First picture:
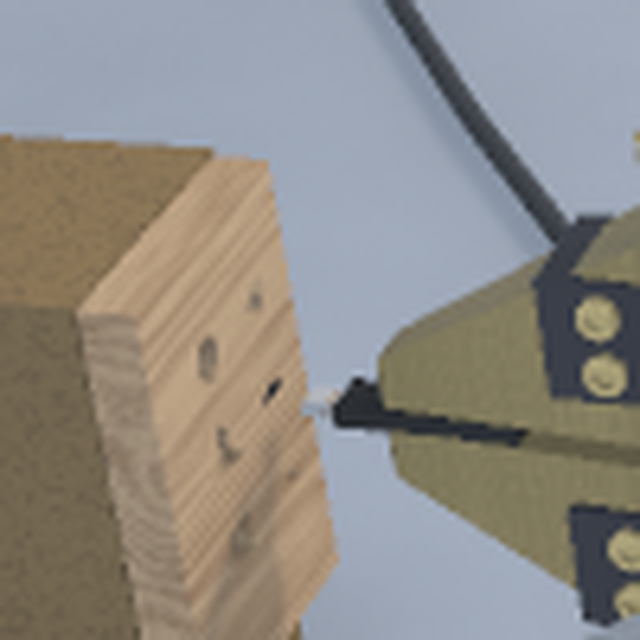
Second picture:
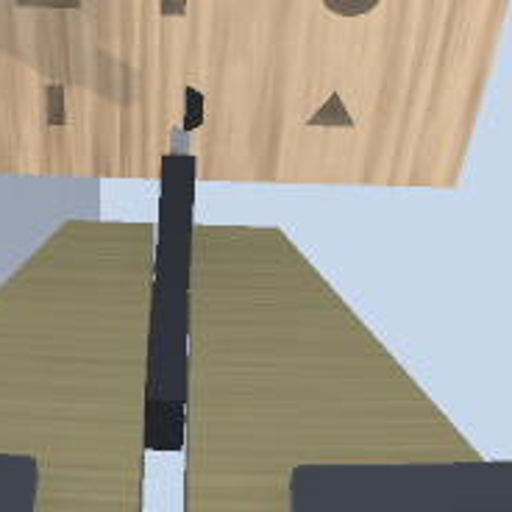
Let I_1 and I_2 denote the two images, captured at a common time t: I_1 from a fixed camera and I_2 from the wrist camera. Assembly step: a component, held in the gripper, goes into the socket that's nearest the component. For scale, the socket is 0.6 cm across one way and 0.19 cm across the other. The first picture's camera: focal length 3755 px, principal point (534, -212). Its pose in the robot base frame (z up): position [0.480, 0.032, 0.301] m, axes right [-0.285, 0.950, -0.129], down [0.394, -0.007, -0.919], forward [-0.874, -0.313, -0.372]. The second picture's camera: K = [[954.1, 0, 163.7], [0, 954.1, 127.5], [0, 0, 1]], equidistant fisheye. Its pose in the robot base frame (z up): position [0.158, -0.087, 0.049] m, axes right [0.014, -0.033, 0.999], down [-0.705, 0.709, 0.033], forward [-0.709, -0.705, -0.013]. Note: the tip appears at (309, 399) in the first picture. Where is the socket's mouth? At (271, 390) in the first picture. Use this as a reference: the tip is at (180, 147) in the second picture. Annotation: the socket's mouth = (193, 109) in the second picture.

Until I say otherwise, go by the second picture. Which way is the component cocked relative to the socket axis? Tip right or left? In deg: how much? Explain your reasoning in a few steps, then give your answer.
Tip at (180, 147)
30 mm back along its center line: (163, 420)
If it were straight, that would be at (172, 420)
The difference has a component of 8.8 px left
At about 13.51 px/mm, that's 8.8 / 13.51 = 0.7 mm
Its back end leans asin(0.7 / 30) = 1° that way, so its tip points right
So: Right, 1°

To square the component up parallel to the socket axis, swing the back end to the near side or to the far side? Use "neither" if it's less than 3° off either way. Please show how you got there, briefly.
If it were straight, the component would be seen about 43° from end-on
It's seen about 43° from end-on
Its back end leans 43 - 43 = 0°
So: neither
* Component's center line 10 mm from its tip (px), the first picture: (379, 406)
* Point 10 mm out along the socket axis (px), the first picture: (341, 396)
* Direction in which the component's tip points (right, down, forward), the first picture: [-0.93, -0.04, 0.36]
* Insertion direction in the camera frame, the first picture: [-0.93, -0.02, 0.37]
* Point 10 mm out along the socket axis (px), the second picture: (193, 180)
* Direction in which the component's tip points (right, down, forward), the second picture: [0.05, -0.66, 0.75]
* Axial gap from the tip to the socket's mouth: 4.9 mm
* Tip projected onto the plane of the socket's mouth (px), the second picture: (181, 113)
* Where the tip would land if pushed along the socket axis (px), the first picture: (275, 396)
